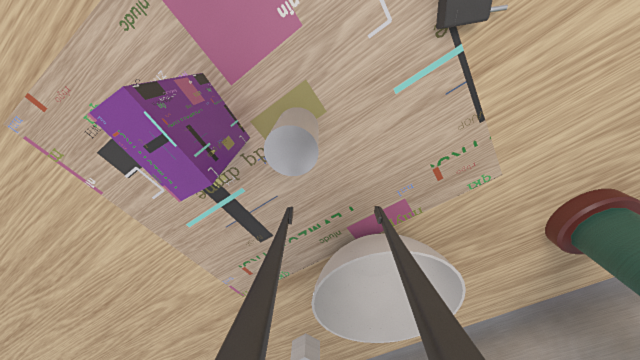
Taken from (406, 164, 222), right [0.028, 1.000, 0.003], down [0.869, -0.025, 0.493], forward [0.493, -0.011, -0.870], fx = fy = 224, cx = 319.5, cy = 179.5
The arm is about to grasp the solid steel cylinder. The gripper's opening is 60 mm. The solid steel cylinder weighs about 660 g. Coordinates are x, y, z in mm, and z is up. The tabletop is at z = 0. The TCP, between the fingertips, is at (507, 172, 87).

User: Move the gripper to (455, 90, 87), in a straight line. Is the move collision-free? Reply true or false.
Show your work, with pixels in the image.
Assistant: Path of the gripper's tip: (333, 209) to (203, 145)
Height above the table: 87 mm to 87 mm
After 55 mm, a finger hits the box at (212, 184).
Answer: false

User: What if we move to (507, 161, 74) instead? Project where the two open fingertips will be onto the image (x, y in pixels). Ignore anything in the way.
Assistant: (281, 199) and (356, 199)

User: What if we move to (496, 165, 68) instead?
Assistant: (286, 184) and (361, 183)

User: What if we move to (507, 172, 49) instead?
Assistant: (297, 183) and (365, 182)

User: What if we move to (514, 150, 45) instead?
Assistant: (275, 188) and (340, 187)

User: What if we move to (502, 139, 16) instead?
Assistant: (267, 163) and (326, 163)

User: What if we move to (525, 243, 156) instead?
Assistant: (421, 316) and (538, 315)

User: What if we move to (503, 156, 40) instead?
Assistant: (280, 175) and (345, 174)

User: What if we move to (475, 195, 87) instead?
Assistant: (323, 170) and (412, 169)
